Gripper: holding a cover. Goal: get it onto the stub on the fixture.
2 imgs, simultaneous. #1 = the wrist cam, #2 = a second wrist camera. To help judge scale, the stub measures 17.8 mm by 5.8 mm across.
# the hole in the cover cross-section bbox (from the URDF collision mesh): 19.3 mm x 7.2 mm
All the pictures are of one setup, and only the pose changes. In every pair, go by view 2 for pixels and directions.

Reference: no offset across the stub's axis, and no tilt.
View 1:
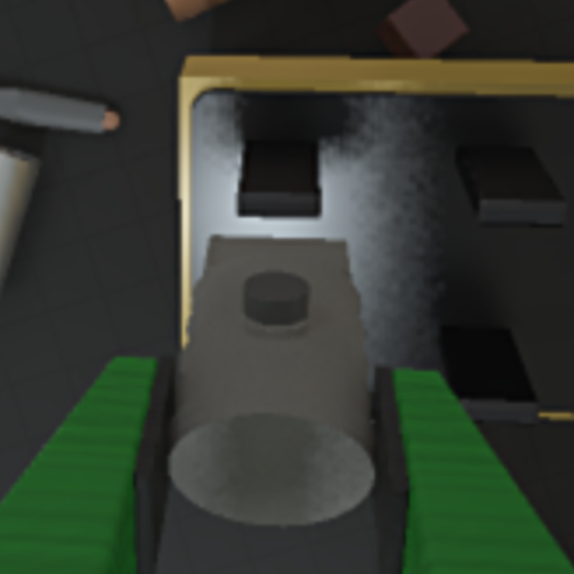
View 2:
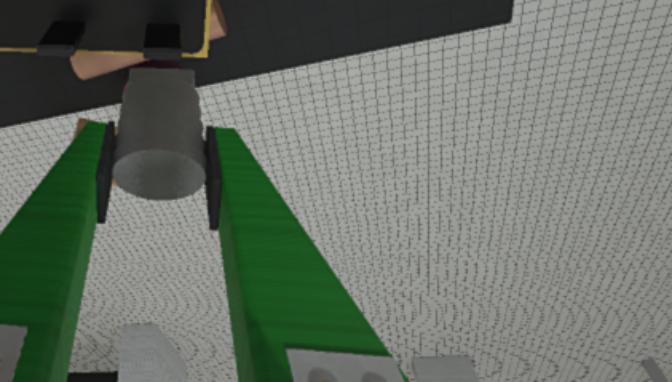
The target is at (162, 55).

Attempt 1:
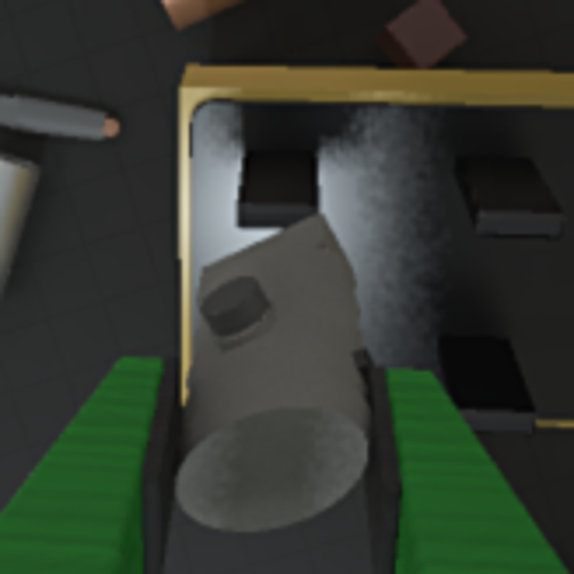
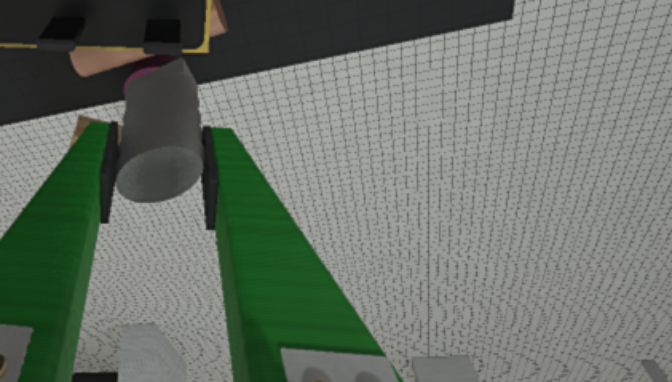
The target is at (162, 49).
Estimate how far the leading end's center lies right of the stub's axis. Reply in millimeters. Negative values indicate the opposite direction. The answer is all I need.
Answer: 0.0
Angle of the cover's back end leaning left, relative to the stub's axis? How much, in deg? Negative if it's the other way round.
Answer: 0
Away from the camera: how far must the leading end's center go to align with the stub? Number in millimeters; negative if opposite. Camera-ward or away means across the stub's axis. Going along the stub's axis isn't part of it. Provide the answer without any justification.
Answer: -2.7
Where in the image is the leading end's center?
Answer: (161, 83)

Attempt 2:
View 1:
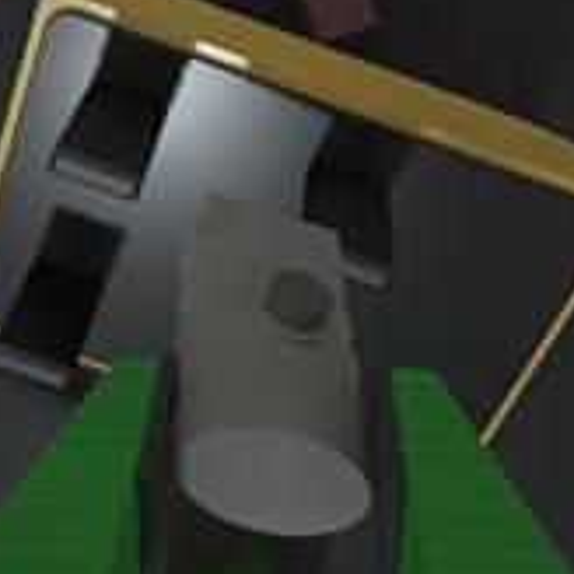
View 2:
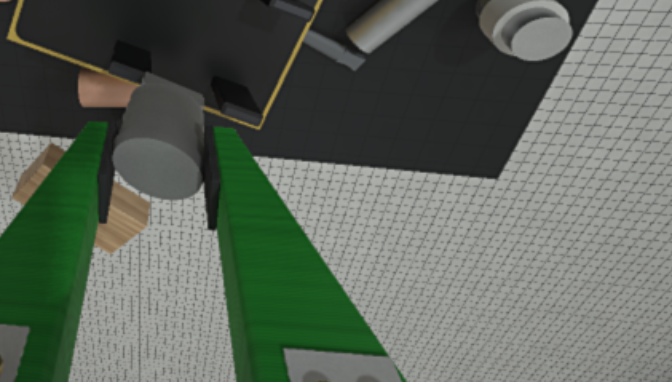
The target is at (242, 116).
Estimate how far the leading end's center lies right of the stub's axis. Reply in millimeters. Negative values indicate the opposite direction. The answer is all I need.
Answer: -26.8
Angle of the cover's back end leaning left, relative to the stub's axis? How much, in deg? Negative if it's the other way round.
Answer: 5
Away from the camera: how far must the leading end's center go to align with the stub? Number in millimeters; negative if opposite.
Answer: 18.4
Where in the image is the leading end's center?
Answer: (168, 97)

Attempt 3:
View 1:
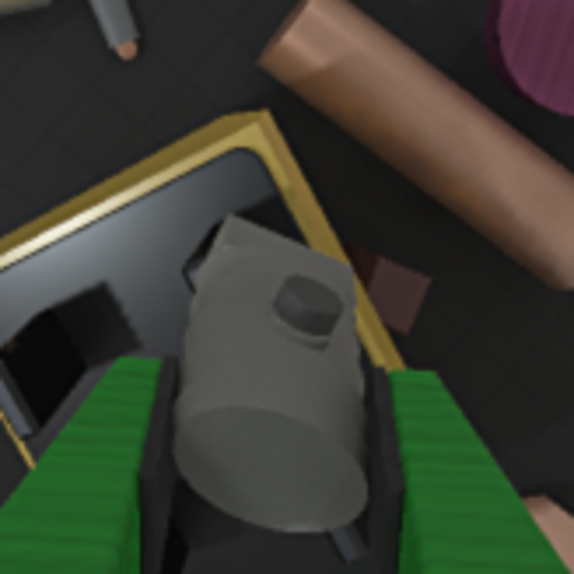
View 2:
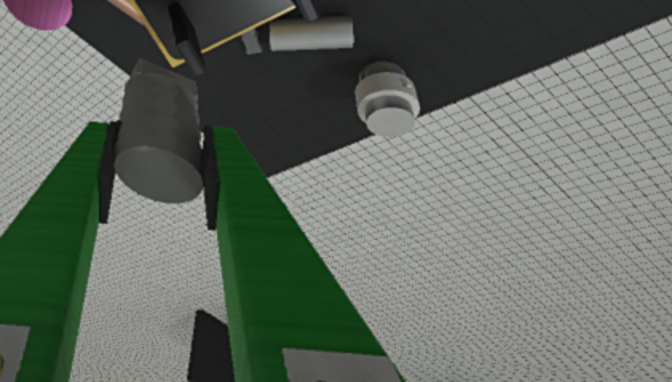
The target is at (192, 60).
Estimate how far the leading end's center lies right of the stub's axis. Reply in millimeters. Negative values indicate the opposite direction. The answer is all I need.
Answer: -13.6
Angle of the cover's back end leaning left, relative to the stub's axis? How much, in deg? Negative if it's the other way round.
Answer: 4
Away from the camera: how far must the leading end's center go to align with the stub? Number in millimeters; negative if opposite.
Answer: -6.0
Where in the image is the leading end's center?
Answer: (161, 83)

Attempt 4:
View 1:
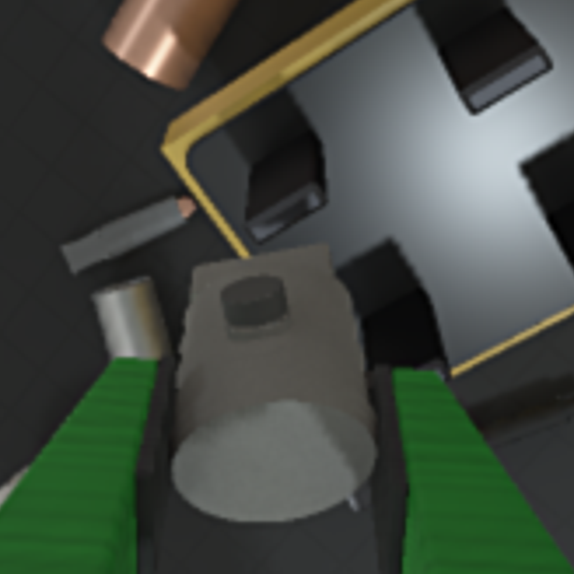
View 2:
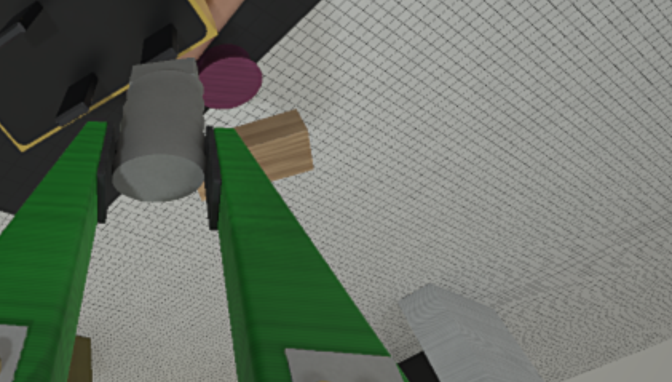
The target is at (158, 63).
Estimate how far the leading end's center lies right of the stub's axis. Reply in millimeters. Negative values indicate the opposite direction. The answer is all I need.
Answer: 3.3
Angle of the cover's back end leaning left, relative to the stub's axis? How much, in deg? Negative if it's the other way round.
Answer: 2
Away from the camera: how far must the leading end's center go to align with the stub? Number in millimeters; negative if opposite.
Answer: 4.7
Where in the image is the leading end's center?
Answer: (166, 75)

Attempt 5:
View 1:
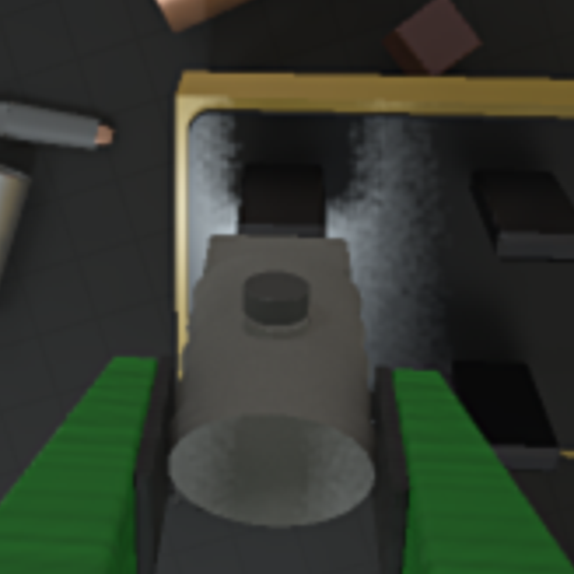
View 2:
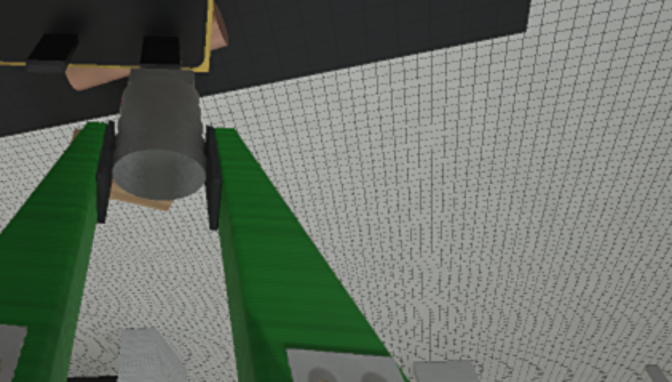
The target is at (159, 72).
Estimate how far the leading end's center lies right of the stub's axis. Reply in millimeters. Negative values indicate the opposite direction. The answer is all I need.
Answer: 0.7
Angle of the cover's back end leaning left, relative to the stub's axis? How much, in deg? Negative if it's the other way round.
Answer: 0
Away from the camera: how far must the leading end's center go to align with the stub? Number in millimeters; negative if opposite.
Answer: 0.2
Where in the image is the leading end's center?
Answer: (161, 83)
